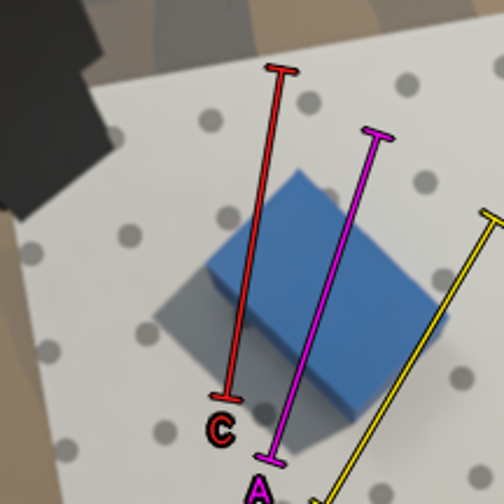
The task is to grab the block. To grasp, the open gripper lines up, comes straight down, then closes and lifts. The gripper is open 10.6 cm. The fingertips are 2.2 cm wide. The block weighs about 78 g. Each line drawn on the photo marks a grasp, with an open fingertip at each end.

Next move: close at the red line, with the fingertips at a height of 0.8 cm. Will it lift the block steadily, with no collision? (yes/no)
no
